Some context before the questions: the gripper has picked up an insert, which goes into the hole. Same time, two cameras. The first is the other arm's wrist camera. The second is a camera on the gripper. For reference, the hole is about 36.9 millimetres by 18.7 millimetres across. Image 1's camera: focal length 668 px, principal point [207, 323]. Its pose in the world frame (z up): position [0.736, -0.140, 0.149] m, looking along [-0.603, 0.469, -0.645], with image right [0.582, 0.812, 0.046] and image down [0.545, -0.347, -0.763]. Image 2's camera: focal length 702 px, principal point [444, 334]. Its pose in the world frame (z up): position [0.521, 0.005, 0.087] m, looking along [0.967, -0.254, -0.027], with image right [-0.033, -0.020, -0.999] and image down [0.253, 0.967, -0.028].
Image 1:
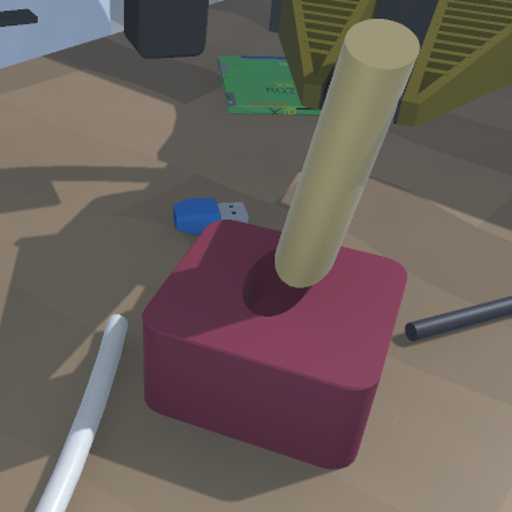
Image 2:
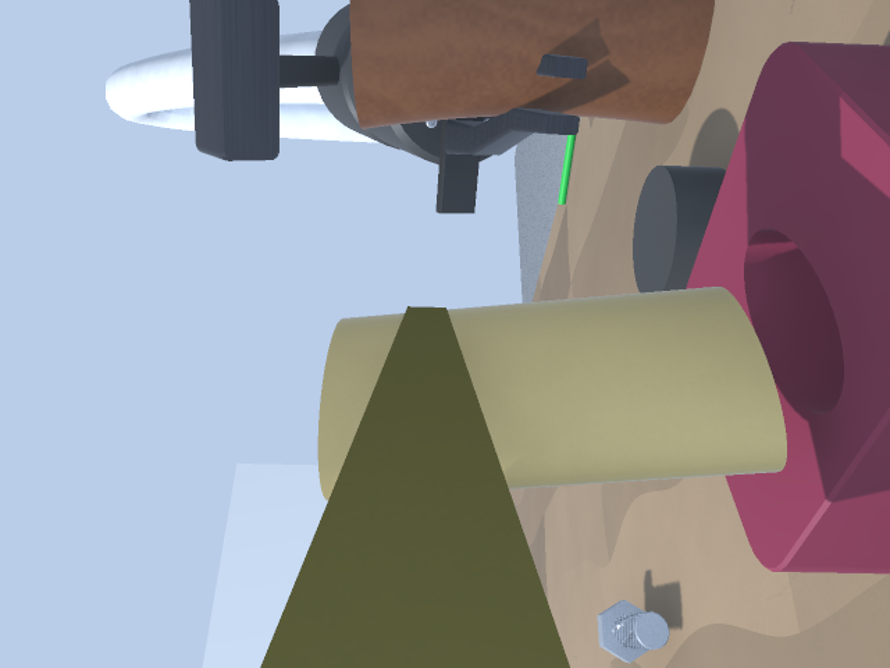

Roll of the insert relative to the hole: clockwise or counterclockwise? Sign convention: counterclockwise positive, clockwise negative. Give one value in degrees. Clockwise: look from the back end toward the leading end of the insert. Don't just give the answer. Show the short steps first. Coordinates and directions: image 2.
Across its leading end, its midline runs from [711, 299] to [784, 462]
Matched to the hole, that would run from [711, 298] to [784, 463]
So it's rolled about 1° counterclockwise
Answer: 1

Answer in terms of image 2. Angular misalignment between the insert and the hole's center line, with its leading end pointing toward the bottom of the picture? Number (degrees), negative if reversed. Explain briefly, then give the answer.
Leading end at [743, 370]
50 mm back along its center line: [415, 395]
If it were straight, that would be at [411, 362]
The difference has a component of 35.8 px toward the bottom of the picture
At about 6.56 px/mm, that's 35.8 / 6.56 = 5.5 mm
Its back end leans asin(5.5 / 50) = 6° that way, so its leading end points toward the top of the picture
Answer: -6

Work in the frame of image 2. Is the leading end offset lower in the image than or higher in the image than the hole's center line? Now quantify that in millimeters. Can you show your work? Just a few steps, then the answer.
Leading end at [743, 370], hole at [787, 313]
Gap along the axis ≈ 7.0 mm
Pushed straight in, it lands at [789, 372]
Its miss has a component of 58.2 px toward the bottom of the picture
Scale that way ≈ 6.59 px/mm
Offset = 58.2 / 6.59 = 8.8 mm
Answer: lower, 8.8 mm

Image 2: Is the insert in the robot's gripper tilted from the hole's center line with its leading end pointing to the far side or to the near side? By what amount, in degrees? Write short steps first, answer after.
If it were straight, the insert would be seen about 65° from end-on
It's seen about 72° from end-on
Its back end leans 72 - 65 = 7° to the far side, so its leading end points to the near side
Answer: near side, 7 degrees
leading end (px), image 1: [306, 252]
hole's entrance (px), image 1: [278, 279]
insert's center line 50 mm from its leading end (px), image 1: [364, 92]
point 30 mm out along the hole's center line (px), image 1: [291, 189]
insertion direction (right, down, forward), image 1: [-0.05, 0.76, 0.65]
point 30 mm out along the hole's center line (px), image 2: [591, 308]
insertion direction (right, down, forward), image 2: [1.00, 0.03, 0.03]
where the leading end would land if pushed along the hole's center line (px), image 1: [303, 272]

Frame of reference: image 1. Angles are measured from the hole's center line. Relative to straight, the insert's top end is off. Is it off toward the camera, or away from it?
toward

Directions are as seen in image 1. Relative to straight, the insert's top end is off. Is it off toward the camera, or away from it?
toward

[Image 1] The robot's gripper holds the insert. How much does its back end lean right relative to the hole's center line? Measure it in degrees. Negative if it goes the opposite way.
8

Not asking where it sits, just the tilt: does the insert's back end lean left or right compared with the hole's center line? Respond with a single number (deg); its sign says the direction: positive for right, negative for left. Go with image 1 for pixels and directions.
8
